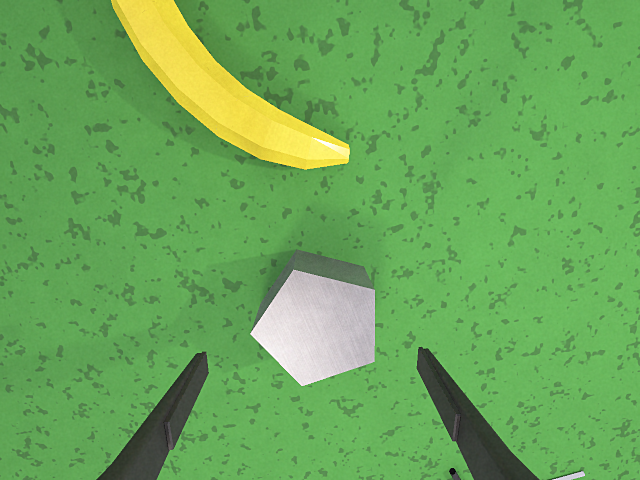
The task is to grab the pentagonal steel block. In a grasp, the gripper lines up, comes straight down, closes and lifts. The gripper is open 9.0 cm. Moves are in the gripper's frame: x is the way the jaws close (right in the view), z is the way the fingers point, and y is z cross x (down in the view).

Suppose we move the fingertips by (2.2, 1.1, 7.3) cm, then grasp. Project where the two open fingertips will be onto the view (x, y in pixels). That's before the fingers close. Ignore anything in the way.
(277, 305) and (412, 302)

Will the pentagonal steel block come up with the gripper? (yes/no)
no
